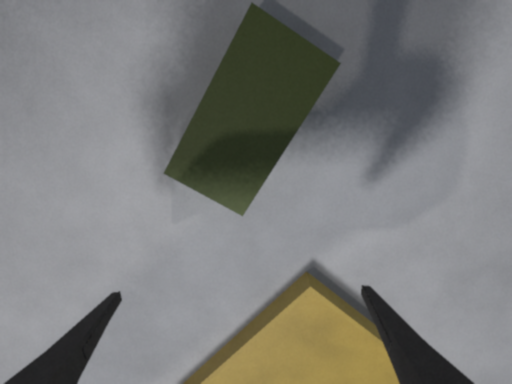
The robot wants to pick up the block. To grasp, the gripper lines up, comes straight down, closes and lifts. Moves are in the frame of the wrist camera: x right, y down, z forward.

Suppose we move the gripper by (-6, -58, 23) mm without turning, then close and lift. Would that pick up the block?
Yes.

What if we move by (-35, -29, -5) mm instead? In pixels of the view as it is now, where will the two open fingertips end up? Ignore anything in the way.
(31, 228) and (278, 221)

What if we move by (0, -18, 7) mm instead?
(128, 250) and (355, 244)

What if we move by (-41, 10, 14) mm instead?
(46, 307) and (262, 301)

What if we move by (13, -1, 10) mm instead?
(158, 285) and (381, 279)

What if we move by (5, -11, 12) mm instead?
(142, 262) and (362, 256)

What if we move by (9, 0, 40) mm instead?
(168, 271) and (352, 266)

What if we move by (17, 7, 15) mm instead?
(172, 299) and (387, 293)
